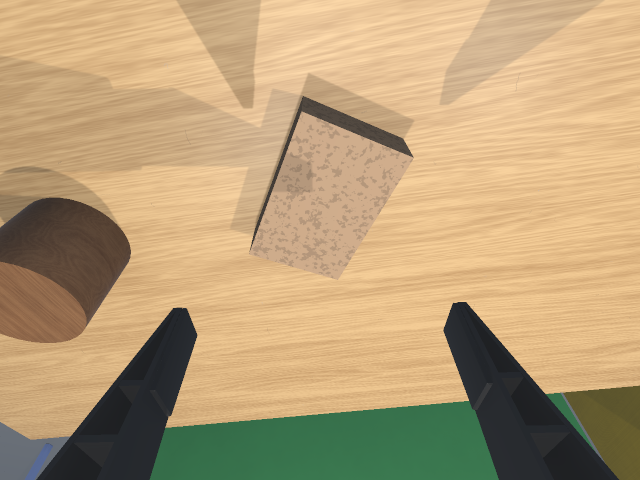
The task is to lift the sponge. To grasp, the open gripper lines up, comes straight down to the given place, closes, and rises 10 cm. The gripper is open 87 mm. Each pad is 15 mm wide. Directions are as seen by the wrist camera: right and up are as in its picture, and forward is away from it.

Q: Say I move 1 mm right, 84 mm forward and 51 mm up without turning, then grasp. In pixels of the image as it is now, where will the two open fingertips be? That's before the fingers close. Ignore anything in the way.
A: (249, 201) and (395, 198)

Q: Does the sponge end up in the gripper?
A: Yes
